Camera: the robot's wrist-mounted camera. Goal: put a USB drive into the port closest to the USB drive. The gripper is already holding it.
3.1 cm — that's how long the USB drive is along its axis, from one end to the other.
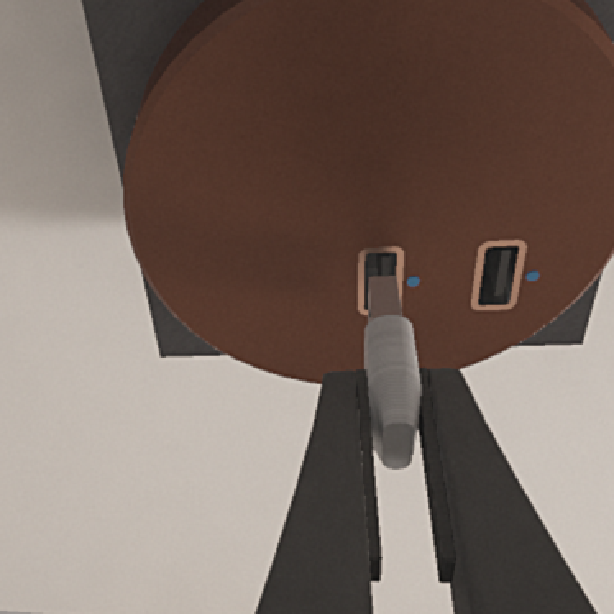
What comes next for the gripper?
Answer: It's lined up and straight, so slide it straight in.
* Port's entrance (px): [380, 281]
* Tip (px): [381, 303]
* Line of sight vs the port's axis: 39.7°
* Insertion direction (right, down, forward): [0.12, -0.70, 0.70]
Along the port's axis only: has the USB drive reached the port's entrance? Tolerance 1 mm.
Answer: No
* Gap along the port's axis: 6.0 mm
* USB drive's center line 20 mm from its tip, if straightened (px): [391, 390]
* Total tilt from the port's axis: 0.1°
